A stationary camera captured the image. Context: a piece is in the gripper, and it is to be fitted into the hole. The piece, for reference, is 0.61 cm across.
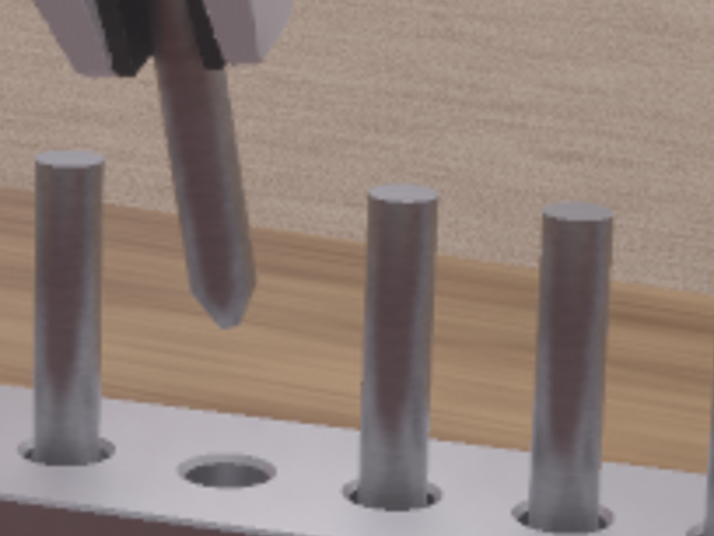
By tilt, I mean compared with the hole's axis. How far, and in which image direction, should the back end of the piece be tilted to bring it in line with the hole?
10° to the right
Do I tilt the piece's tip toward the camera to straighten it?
No.
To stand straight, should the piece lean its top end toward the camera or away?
toward
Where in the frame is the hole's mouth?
x=226, y=470
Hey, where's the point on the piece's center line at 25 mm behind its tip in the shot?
x=187, y=47
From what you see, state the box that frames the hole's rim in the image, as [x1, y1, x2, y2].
[184, 455, 269, 485]
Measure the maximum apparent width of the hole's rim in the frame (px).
85 px
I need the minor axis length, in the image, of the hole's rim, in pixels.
30 px
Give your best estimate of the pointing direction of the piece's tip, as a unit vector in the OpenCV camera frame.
[0.14, 0.98, 0.16]
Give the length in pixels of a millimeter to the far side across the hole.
3.9
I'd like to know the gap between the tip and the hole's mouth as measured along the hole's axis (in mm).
13 mm
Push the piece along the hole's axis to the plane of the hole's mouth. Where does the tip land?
x=226, y=470
